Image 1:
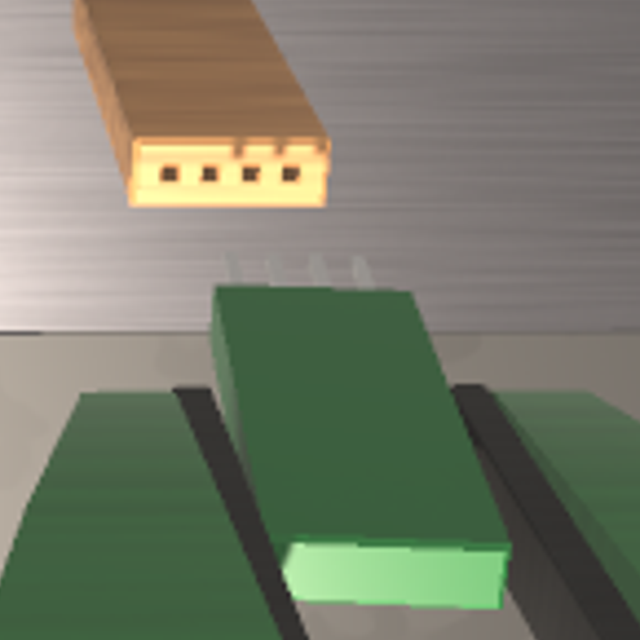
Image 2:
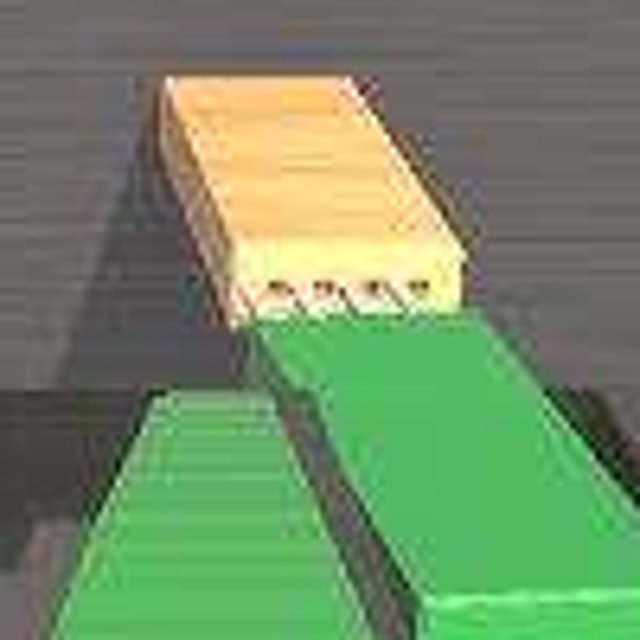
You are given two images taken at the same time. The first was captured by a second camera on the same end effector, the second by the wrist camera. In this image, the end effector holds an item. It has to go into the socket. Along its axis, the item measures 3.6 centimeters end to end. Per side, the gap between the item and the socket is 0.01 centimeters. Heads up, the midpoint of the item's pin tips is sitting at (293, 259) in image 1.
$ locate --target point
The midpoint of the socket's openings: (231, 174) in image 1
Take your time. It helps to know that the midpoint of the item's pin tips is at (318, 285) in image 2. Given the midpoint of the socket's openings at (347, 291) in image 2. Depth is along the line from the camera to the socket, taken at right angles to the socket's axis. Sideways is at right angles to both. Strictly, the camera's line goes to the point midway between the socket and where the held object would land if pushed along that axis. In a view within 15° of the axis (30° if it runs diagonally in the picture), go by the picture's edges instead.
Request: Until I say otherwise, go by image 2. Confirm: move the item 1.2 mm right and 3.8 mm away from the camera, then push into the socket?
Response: No. Tilt the item's rear end 4 deg left and 4 deg towards the camera, pivoting on its leading end. Then make that move, and push it straight in.
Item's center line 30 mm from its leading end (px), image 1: (366, 513)
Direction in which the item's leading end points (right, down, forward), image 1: [0.07, -0.37, 0.93]
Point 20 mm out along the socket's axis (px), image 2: (427, 445)
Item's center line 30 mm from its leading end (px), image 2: (510, 567)
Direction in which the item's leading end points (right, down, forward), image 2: [-0.10, -0.33, 0.94]
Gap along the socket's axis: 6.5 mm
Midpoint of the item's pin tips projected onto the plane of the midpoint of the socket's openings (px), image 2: (297, 242)
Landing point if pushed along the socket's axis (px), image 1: (272, 215)
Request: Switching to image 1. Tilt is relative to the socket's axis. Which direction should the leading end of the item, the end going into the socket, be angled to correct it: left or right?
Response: left
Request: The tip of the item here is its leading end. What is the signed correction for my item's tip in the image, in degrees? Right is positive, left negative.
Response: -4°
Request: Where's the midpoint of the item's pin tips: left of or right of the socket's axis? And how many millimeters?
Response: Right, 1.3 mm
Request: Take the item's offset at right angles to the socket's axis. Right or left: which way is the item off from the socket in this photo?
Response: It's off to the right.
